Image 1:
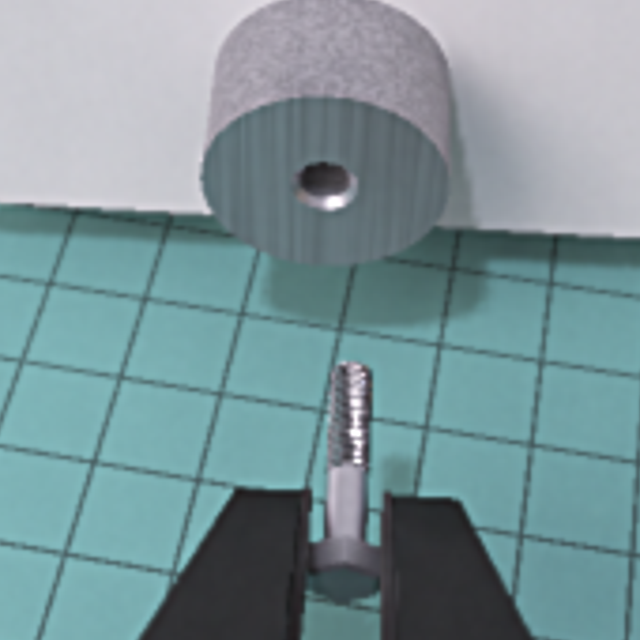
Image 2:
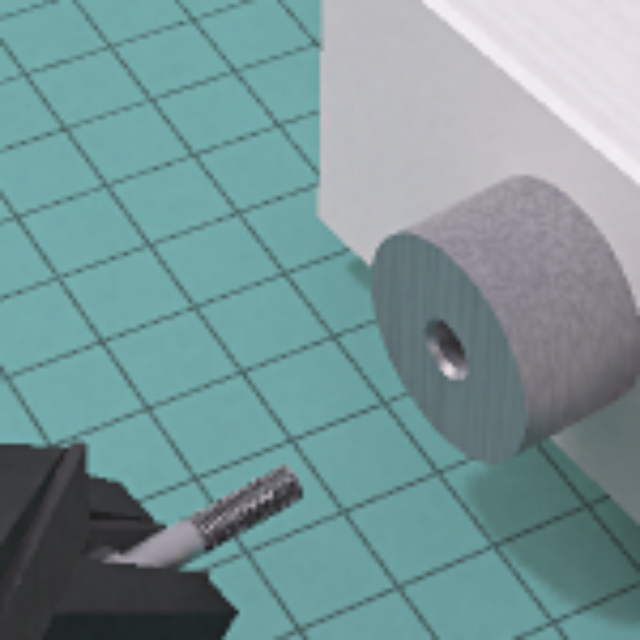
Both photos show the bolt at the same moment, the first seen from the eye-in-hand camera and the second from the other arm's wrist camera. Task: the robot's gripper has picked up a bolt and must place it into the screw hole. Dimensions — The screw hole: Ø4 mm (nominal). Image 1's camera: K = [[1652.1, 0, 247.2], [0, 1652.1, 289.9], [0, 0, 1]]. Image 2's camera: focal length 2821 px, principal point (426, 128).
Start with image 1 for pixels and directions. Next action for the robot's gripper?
Shift the bolt 3 mm left and 2 mm to the near side. Then push it straight in.
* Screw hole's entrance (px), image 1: (324, 185)
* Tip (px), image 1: (352, 372)
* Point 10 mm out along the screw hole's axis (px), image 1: (317, 288)
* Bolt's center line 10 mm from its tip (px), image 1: (346, 496)
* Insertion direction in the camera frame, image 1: [0.08, -0.78, 0.63]
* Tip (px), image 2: (291, 482)
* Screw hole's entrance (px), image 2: (446, 349)
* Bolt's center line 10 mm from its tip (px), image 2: (175, 547)
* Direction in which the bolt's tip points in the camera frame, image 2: [0.79, -0.40, 0.47]
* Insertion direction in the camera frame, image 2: [0.79, -0.38, 0.48]
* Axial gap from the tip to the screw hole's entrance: 16 mm
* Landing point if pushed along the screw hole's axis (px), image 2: (468, 387)
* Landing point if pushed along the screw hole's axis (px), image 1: (360, 203)
